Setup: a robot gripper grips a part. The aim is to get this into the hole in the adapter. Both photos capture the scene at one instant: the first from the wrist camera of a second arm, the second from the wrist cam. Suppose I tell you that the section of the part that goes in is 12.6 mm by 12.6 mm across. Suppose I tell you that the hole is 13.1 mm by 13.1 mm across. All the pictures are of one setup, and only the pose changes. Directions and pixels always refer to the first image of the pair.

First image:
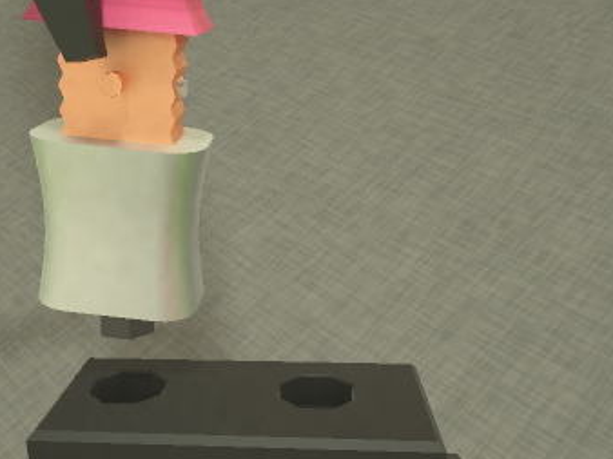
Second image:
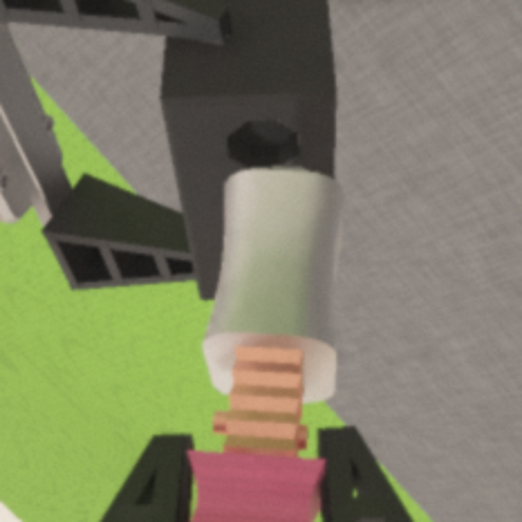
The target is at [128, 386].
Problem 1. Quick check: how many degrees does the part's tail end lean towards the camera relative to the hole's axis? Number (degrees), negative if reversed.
+8
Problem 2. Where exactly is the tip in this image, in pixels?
[124, 322]

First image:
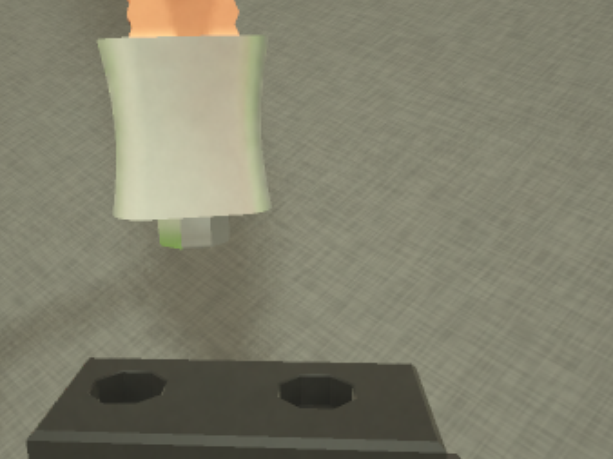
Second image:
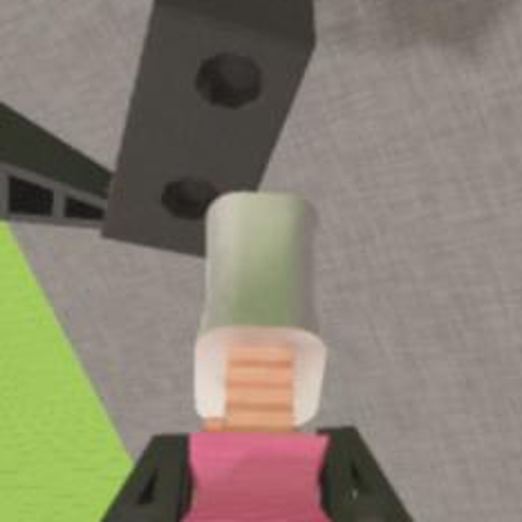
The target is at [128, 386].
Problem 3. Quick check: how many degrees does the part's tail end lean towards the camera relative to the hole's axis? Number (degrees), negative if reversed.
0
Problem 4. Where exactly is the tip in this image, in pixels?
[193, 240]

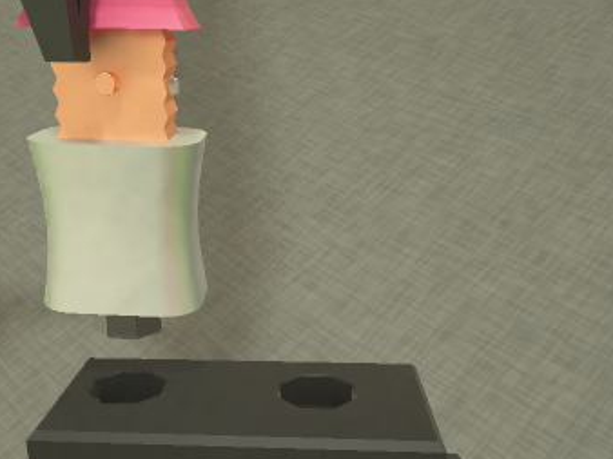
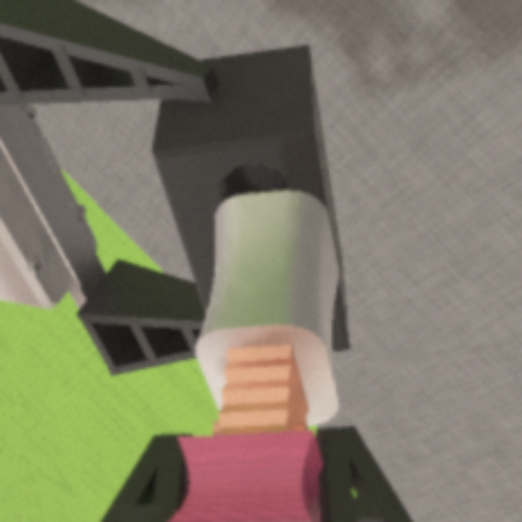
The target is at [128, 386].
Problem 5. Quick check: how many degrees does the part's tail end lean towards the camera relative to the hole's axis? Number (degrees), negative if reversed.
+4
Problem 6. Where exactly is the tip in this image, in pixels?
[130, 324]
